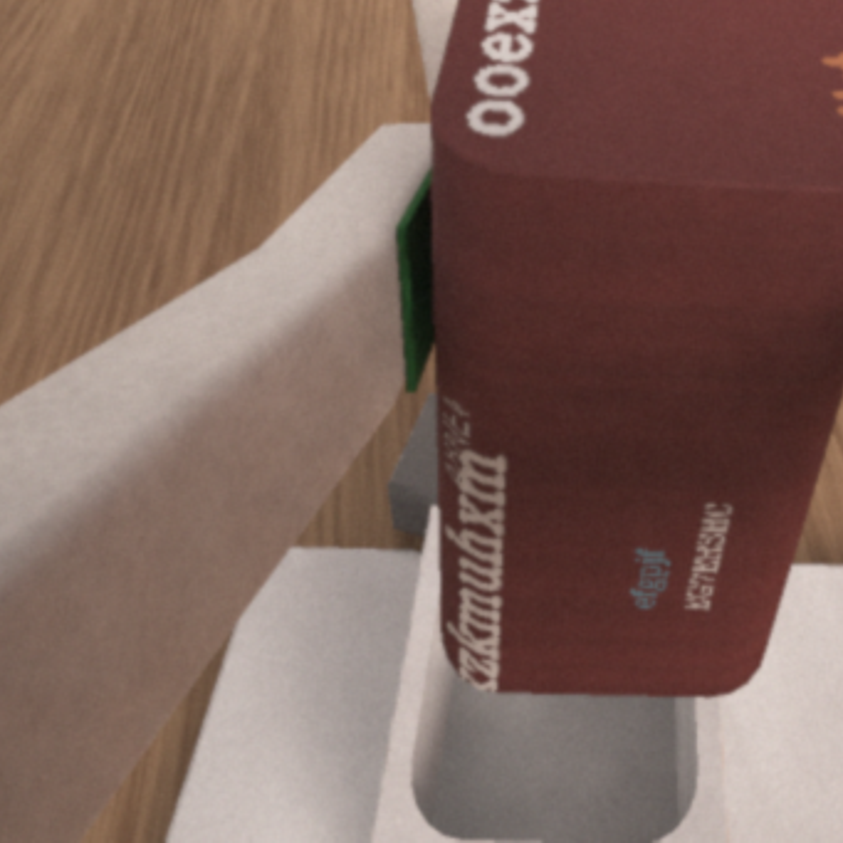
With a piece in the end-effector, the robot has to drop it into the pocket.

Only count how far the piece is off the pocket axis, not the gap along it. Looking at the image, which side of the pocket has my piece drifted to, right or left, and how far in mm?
Right, 5 mm
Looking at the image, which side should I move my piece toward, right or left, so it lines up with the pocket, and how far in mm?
Left, 5 mm
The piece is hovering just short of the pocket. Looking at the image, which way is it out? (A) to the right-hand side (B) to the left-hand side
A
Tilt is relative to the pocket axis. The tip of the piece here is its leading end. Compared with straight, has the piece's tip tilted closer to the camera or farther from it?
Closer to the camera.
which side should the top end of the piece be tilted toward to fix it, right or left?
left
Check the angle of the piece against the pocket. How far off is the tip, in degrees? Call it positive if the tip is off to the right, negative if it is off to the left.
-2°
